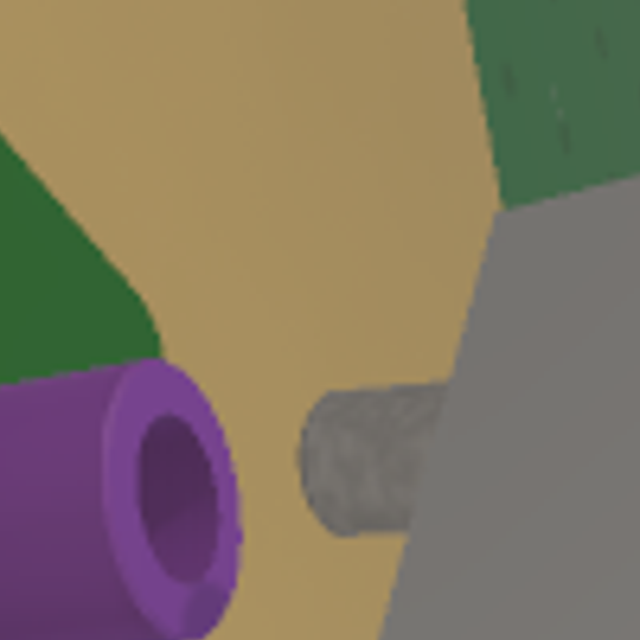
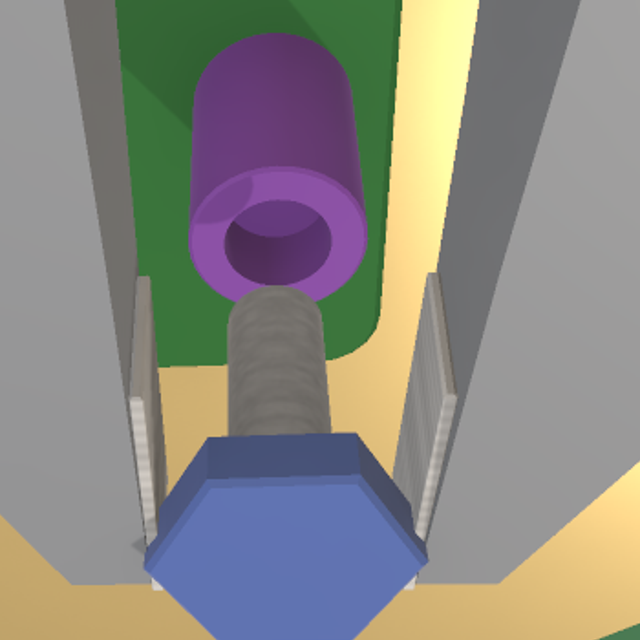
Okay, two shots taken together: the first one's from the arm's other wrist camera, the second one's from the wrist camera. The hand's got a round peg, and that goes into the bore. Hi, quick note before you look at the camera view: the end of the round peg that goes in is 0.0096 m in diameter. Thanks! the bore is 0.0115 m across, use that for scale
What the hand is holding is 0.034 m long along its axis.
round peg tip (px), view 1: (325, 464)
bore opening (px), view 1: (179, 499)
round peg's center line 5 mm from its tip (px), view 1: (395, 459)
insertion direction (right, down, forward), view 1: [-0.92, 0.16, 0.35]
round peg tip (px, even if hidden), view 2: (274, 319)
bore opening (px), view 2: (277, 244)
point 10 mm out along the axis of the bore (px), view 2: (280, 306)
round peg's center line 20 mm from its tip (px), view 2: (280, 452)
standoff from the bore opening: 10.3 mm
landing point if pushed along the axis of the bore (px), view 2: (272, 254)
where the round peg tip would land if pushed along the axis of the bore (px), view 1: (185, 486)

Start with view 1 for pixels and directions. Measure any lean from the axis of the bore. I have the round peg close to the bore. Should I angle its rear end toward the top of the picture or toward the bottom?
Top

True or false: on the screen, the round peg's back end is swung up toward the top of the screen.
False

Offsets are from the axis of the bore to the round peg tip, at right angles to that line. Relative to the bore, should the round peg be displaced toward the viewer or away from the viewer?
Toward the viewer

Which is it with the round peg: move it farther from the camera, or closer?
Move it closer to the camera, 1.2 mm.

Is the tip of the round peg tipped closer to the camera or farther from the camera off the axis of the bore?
farther

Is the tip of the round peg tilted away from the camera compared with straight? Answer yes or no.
yes

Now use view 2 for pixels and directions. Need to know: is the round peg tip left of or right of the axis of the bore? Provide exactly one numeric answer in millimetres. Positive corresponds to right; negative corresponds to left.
-0.6

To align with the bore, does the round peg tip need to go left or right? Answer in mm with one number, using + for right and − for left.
+0.6
